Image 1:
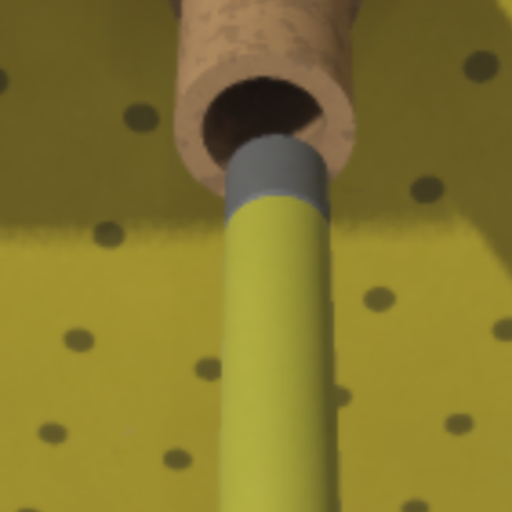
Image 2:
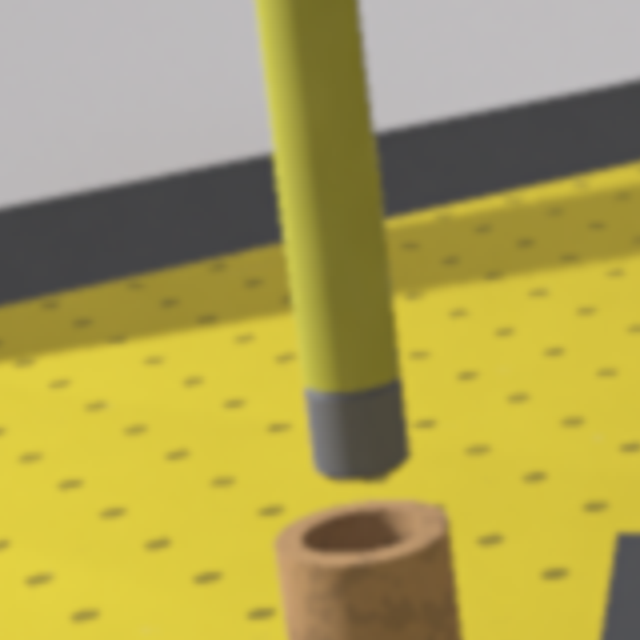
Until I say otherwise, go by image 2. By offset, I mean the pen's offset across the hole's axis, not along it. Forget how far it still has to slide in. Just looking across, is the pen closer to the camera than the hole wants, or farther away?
farther away

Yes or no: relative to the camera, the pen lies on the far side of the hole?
Yes

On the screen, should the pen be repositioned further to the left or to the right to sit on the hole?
It should be repositioned further to the left.

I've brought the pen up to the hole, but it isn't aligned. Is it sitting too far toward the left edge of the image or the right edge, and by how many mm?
The right edge, 1.0 mm

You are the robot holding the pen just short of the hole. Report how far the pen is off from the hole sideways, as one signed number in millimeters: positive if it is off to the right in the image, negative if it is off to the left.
+1.0 mm
